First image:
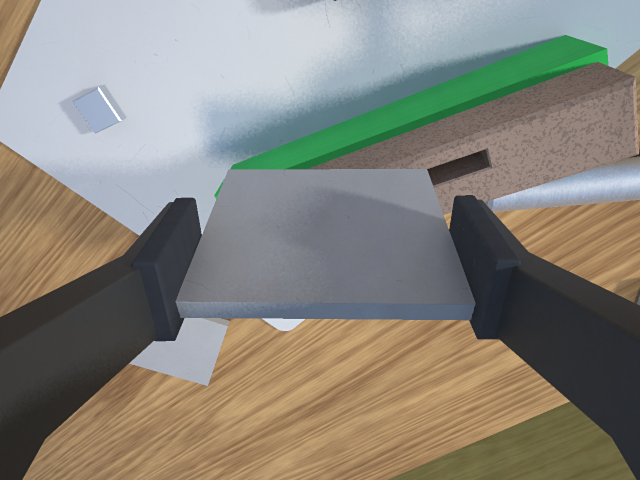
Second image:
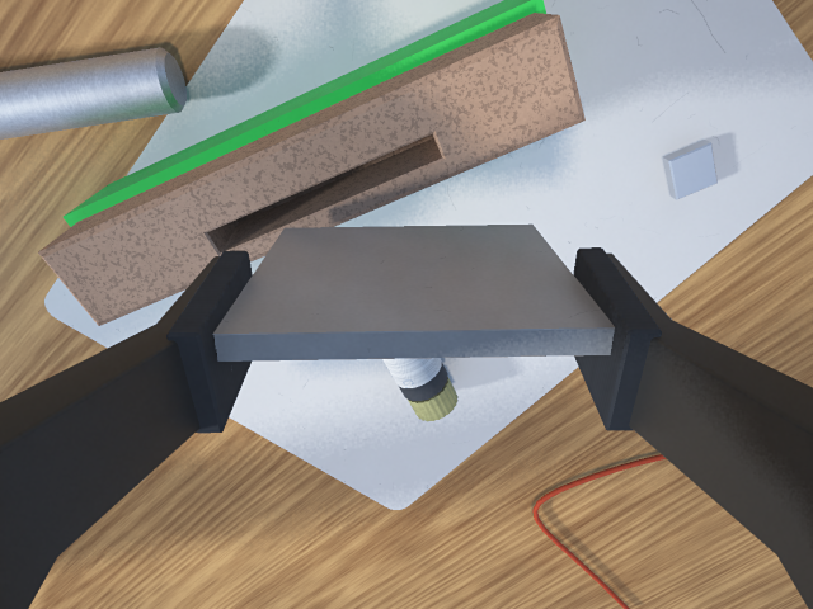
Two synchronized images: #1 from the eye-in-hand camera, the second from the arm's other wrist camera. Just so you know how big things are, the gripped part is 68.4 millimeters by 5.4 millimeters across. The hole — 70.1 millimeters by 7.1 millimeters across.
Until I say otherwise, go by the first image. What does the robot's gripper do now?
Swing the gripped part's rear end 5° toward the viewer, pivoting on its leading end. Roll it 22° anticlockwise, as seen from its rear end. Shift the gripped part 23 mm to the right and 11 mm away from the viewer. Then guide it straight in.
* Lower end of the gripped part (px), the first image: (327, 175)
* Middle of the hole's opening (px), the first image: (392, 191)
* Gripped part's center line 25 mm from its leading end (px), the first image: (326, 216)
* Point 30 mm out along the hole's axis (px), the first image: (399, 233)
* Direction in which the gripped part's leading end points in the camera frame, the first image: [0.02, -0.61, 0.80]
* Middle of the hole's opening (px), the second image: (322, 196)
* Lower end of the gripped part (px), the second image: (408, 235)
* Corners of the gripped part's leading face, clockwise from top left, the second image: (284, 227), (532, 223), (531, 242), (286, 246)
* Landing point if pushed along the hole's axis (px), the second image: (407, 225)
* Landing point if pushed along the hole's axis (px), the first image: (328, 166)
